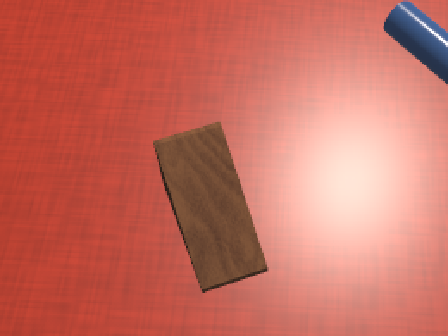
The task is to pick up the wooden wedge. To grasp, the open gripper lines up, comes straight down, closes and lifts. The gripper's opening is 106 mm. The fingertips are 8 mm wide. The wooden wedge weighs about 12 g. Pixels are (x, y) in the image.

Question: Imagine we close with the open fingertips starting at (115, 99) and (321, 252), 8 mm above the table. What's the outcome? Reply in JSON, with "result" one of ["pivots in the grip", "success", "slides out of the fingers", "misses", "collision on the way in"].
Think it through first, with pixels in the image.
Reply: Way in: clear.
The fingers overlap it by 20 mm from their tips.
They meet a corner or a slope.
That's too steep for friction to hold.
Answer: {"result": "slides out of the fingers"}
